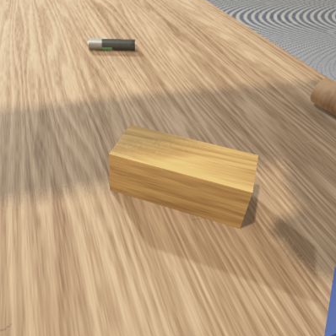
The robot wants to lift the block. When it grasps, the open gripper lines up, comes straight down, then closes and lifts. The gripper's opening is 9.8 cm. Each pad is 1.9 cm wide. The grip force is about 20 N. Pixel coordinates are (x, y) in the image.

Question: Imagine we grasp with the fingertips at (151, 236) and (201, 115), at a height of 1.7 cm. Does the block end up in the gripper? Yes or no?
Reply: Yes
